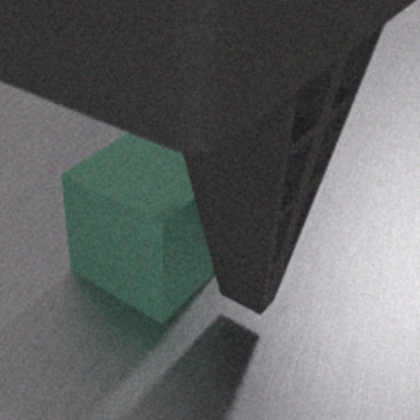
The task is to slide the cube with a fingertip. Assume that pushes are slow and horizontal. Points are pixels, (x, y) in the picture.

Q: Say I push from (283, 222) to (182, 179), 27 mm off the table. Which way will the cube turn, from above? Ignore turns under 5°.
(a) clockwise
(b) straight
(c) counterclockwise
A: c
